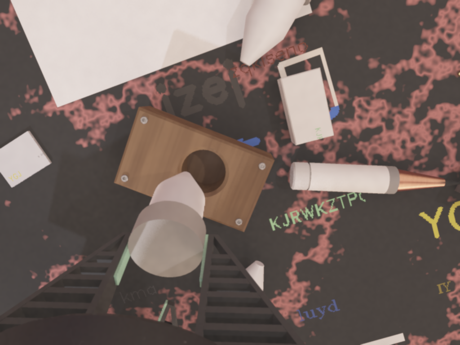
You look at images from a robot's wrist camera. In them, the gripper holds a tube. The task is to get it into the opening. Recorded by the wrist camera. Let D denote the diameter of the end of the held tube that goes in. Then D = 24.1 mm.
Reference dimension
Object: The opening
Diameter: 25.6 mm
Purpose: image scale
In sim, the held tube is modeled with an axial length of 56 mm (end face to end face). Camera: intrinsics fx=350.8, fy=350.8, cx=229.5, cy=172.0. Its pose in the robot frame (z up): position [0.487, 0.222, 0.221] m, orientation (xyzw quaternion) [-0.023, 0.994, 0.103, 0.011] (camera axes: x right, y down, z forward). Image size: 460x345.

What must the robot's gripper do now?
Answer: Swing the tube's rear end 17 deg up in the image, pivoting on its tip. Shift the tube 7.5 mm right and 1.2 mm down in the image. Then slide it straight in.
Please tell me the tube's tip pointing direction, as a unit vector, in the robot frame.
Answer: [0.01, -0.30, -0.95]
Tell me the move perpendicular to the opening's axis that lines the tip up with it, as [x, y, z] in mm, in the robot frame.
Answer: [-7.5, 0.8, 0.0]
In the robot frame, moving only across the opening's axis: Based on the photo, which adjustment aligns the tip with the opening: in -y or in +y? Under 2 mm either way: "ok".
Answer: ok
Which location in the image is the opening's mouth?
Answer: (203, 172)
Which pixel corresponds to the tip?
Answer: (185, 176)
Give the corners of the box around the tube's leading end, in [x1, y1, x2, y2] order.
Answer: [179, 171, 191, 181]
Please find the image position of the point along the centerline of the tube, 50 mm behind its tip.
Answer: (168, 239)
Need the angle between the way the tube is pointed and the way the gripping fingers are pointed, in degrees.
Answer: 0 deg
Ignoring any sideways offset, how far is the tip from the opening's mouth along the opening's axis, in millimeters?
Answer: Unclear from nearly end-on: roughly 14 to 35 mm. A look from the side would help.
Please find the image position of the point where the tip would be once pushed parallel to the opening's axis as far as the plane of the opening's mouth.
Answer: (190, 170)
